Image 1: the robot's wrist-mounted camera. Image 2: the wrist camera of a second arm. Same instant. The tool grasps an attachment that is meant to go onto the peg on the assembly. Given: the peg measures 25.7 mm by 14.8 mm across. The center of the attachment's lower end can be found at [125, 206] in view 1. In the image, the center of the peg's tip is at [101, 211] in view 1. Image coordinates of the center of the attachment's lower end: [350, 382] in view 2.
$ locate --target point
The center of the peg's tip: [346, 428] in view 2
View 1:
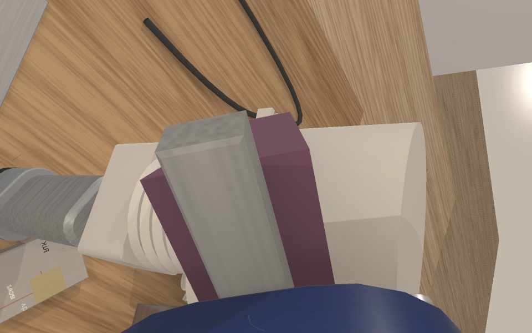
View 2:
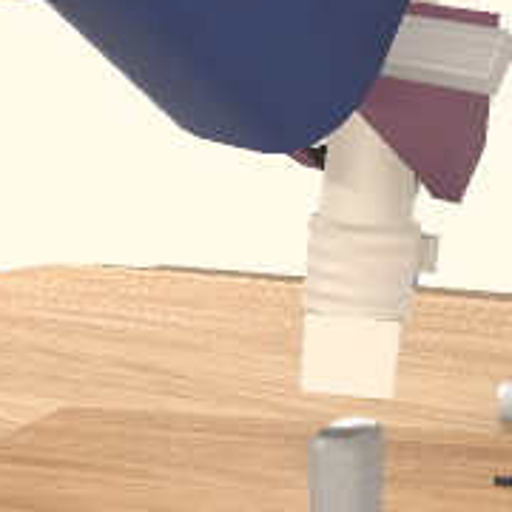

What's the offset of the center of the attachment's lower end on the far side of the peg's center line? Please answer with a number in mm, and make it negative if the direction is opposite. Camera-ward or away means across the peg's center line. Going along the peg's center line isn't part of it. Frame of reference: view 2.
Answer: 2.3

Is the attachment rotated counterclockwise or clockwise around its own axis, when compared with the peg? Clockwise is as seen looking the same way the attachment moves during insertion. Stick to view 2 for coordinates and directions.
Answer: counterclockwise

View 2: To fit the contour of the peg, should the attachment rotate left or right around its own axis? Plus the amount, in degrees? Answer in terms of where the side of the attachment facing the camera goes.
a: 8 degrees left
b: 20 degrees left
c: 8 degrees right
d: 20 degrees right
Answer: b

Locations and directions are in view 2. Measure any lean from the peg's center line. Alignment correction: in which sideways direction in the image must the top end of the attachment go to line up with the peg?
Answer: Left

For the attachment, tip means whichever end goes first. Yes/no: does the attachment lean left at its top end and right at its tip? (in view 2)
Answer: no

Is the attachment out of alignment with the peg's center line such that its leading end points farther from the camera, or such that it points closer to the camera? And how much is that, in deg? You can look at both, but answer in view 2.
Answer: 1 degree closer

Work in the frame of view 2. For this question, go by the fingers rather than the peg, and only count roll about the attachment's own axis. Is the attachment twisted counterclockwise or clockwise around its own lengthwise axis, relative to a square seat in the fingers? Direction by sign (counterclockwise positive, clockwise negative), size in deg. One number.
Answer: 31

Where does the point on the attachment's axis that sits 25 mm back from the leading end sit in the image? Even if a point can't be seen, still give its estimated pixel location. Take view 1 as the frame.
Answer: [186, 211]

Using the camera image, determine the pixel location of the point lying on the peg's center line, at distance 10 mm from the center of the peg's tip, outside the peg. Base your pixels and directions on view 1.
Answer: [119, 213]

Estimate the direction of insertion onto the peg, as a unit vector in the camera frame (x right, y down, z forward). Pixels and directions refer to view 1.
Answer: [-0.80, 0.02, 0.60]

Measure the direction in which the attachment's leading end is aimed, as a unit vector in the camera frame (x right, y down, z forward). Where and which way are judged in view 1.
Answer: [-0.85, 0.01, 0.52]

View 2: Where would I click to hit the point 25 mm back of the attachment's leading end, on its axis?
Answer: [360, 276]

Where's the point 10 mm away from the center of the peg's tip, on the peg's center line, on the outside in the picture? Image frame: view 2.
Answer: [346, 388]

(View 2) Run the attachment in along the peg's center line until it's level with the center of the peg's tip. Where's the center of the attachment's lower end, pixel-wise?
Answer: [350, 425]

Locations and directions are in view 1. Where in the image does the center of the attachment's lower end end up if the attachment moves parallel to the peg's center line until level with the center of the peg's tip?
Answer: [106, 205]

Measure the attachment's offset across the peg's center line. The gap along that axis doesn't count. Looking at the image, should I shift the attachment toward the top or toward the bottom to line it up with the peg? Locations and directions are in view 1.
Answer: Shift it toward the bottom of the image.
